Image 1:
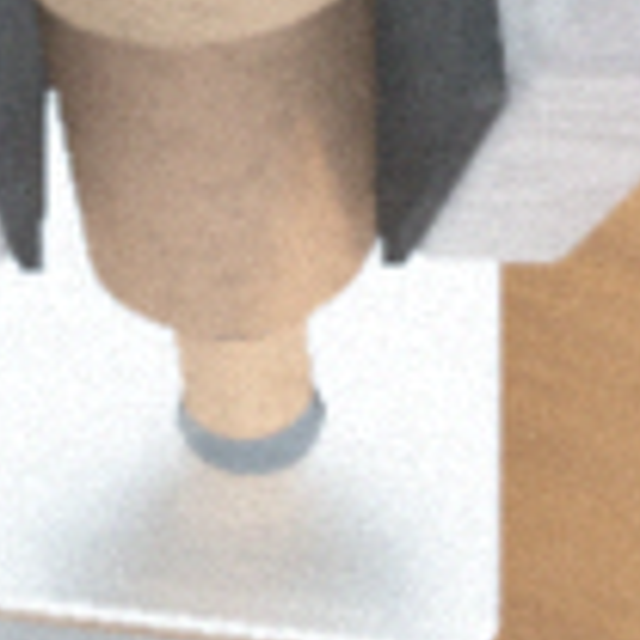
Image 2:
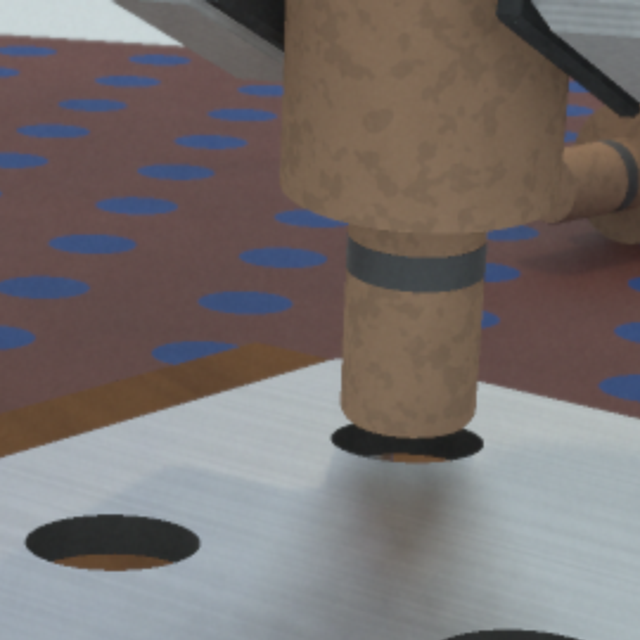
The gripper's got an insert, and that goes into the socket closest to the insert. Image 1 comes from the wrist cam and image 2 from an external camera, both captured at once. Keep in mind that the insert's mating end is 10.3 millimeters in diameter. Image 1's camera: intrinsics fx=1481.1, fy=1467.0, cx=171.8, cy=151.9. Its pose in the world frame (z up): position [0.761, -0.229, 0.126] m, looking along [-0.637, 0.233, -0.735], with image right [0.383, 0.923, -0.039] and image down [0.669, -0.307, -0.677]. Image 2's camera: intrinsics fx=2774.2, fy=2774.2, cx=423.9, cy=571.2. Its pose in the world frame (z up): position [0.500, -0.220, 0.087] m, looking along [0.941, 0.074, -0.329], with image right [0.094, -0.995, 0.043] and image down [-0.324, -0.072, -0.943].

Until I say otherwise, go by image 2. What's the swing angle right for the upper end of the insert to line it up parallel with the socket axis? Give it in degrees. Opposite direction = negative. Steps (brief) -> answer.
Bottom at (407, 412)
30 mm back along its center line: (429, 24)
If it were straight, that would be at (424, 14)
The difference has a component of 4.8 px right
At about 13.89 px/mm, that's 4.8 / 13.89 = 0.3 mm
Its upper end leans asin(0.3 / 30) = 1° that way, so its bottom points left
Answer: -1
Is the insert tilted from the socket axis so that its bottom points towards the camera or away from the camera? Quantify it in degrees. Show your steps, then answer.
If it were straight, the insert would be seen about 74° from end-on
It's seen about 67° from end-on
Its upper end leans 74 - 67 = 7° towards the camera, so its bottom points away from the camera
Answer: Away, 7°
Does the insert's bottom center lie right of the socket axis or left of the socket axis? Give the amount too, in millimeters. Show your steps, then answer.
Bottom at (407, 412), socket at (407, 440)
Gap along the axis ≈ 2.4 mm
Pushed straight in, it lands at (406, 442)
Its miss has a component of 1.0 px left
Scale that way ≈ 13.07 px/mm
Offset = 1.0 / 13.07 = 0.1 mm
Answer: Left, 0.1 mm
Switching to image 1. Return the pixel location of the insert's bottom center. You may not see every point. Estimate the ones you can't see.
(247, 387)
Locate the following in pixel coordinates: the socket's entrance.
(250, 410)
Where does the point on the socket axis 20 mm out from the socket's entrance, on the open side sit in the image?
(250, 251)
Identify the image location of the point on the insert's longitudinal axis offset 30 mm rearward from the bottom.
(215, 93)
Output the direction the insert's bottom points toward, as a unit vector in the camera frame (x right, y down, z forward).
[0.10, 0.74, 0.66]
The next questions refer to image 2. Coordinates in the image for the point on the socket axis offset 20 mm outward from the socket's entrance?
(418, 182)
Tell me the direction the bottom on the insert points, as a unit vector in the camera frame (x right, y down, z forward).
[-0.05, 0.90, 0.44]
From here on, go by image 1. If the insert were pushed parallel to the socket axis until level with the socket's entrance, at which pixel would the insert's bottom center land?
(247, 404)
